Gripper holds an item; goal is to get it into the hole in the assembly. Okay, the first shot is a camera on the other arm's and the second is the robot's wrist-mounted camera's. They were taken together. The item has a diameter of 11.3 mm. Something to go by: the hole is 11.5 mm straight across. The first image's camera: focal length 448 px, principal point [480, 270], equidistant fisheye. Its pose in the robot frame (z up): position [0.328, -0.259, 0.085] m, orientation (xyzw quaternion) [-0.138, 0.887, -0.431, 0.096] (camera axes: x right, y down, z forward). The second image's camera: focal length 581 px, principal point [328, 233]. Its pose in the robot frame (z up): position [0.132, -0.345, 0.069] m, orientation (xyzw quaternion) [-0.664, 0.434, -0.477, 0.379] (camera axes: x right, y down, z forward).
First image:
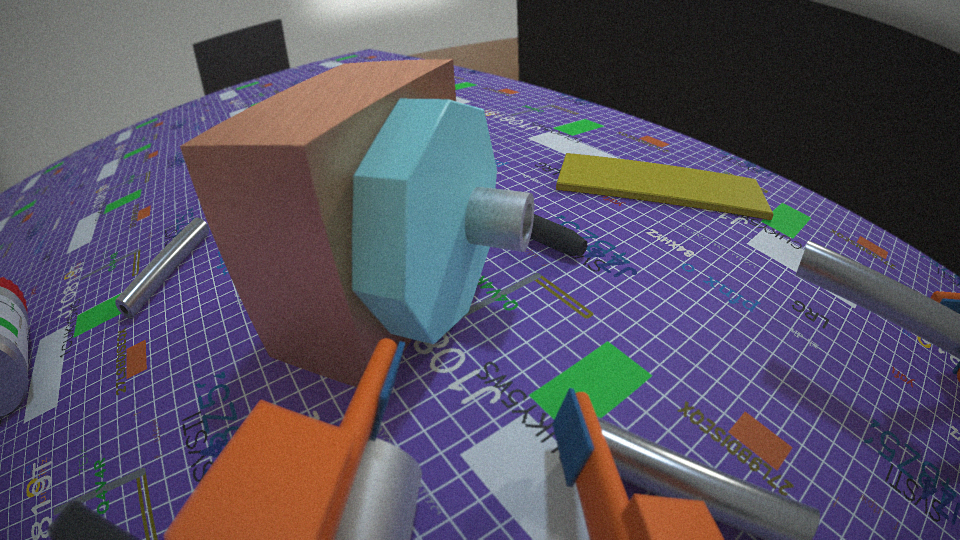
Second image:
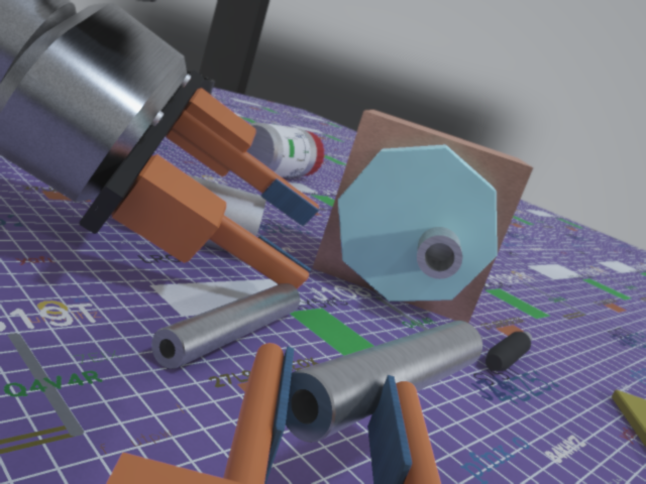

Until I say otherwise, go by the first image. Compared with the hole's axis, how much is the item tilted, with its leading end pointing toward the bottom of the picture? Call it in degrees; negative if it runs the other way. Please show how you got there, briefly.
Leading end at [802, 257]
50 mm back along its center line: [940, 325]
If it were straight, that would be at [922, 284]
The difference has a component of 34.4 px toward the bottom of the picture
At about 3.31 px/mm, that's 34.4 / 3.31 = 10.4 mm
Its back end leans asin(10.4 / 50) = 12° that way, so its leading end points toward the top of the picture
=> -12
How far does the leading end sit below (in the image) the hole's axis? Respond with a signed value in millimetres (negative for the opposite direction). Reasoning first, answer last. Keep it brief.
Leading end at [802, 257], hole at [527, 222]
Gap along the axis ≈ 84.6 mm
Pushed straight in, it lands at [530, 212]
Its miss has a component of 10.6 px toward the top of the picture
Scale that way ≈ 3.36 px/mm
Offset = 10.6 / 3.36 = 3.2 mm
=> -3.2
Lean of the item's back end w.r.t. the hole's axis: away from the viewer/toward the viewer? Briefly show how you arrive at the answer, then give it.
If it were straight, the item would be seen about 114° from end-on
It's seen about 89° from end-on
Its back end leans 114 - 89 = 25° toward the viewer, so its leading end points away from the viewer
=> Toward
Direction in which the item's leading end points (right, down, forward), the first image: [-0.68, -0.38, 0.62]
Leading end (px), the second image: [460, 343]
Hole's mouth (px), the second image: [439, 257]
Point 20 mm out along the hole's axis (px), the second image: [440, 271]
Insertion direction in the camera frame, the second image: [0.17, -0.21, 0.96]
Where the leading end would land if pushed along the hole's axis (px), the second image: [449, 257]
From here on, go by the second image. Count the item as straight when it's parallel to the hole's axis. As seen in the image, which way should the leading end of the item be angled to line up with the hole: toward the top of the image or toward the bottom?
top
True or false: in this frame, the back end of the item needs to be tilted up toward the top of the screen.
False
